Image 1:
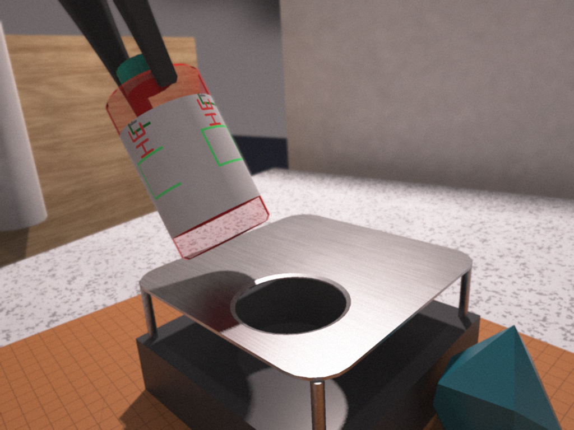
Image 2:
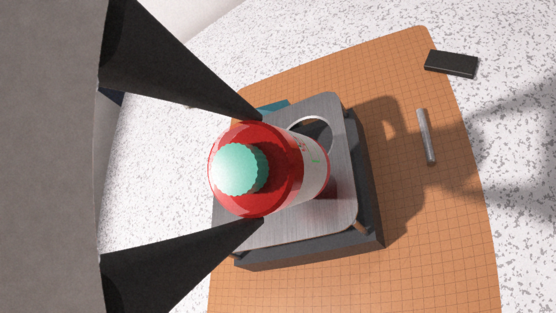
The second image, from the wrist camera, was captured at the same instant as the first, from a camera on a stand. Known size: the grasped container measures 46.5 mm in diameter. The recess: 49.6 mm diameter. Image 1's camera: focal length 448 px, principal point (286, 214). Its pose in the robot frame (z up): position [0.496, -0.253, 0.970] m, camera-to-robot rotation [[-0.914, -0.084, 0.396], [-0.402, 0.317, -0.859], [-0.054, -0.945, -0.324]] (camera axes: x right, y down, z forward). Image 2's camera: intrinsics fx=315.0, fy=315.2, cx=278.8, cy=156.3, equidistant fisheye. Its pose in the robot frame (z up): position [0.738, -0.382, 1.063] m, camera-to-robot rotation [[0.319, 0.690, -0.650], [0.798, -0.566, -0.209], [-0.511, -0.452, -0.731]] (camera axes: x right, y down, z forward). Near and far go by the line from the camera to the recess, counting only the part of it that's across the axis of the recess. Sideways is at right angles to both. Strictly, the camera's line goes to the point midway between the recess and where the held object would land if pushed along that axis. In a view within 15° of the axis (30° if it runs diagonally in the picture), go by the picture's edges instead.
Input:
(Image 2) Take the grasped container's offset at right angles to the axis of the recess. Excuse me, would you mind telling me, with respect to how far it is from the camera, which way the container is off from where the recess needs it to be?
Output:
Too near the camera

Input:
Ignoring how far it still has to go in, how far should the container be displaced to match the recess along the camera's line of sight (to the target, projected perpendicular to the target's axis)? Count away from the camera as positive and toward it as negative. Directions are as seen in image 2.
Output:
+32.0 mm

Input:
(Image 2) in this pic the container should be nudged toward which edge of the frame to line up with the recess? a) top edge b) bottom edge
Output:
a

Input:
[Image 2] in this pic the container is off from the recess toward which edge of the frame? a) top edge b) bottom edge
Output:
b

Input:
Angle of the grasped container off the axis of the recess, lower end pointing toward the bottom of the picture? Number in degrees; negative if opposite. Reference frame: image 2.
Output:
-10

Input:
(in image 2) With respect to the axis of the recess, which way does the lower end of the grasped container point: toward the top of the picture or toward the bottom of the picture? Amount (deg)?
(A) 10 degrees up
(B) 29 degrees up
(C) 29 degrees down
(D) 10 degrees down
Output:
A

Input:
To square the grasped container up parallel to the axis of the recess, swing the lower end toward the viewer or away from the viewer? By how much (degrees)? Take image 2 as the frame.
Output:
toward, 27 degrees

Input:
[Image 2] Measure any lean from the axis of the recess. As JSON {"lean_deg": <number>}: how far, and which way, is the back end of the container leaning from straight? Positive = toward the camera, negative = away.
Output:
{"lean_deg": 27}
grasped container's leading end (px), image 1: (228, 239)
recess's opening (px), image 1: (290, 300)
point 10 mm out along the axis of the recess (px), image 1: (289, 280)
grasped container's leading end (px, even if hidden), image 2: (298, 168)
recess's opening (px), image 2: (304, 143)
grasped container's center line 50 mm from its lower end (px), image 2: (271, 168)
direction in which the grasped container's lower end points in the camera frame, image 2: [0.36, 0.03, 0.93]
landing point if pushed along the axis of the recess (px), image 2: (311, 180)
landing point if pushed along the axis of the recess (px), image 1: (232, 280)

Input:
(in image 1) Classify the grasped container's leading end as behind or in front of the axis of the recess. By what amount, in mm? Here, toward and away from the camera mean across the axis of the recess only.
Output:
behind, 24.9 mm

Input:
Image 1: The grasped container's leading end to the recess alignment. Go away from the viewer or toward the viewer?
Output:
toward

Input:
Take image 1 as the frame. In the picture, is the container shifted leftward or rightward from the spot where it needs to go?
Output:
It's shifted leftward.
